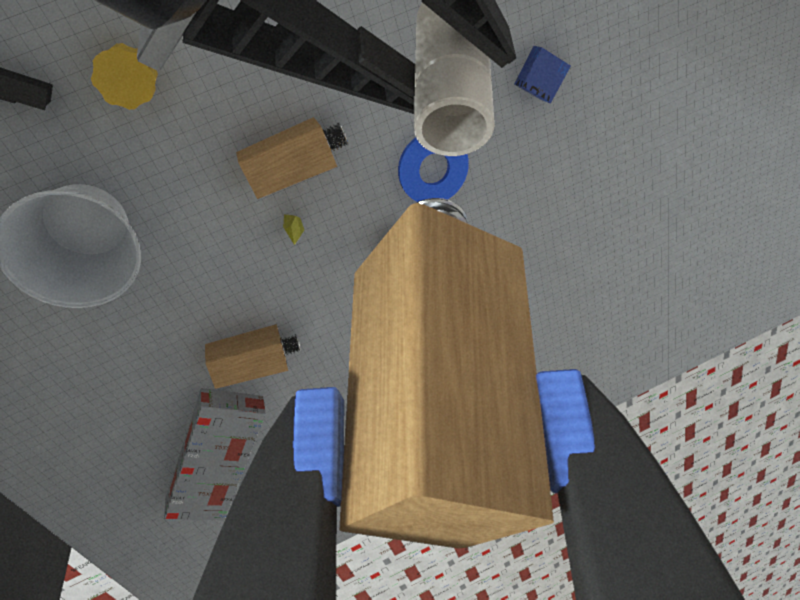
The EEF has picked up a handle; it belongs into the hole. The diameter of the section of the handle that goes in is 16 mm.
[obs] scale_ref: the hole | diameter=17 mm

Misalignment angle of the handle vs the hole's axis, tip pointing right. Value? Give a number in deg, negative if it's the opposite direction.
-1

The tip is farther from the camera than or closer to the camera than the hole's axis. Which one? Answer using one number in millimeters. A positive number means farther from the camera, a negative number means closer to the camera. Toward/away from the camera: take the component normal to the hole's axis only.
-0.6

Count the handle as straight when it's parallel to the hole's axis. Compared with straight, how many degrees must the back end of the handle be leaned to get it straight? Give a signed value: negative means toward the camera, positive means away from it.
+9°

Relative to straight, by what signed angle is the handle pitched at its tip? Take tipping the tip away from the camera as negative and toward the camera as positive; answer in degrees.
-9°
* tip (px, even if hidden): x=434, y=220
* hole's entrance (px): x=454, y=129
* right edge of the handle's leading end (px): x=465, y=219
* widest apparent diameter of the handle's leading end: 61 px
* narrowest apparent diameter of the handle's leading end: 43 px
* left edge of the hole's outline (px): x=421, y=130
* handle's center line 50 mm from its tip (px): x=439, y=419
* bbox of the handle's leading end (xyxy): [404, 198, 465, 241]
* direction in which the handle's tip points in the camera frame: [0.02, -0.81, 0.58]
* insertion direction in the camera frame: [0.03, -0.90, 0.44]
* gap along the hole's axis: 29.1 mm
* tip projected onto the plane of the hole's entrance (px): x=434, y=128
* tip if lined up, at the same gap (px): x=456, y=221
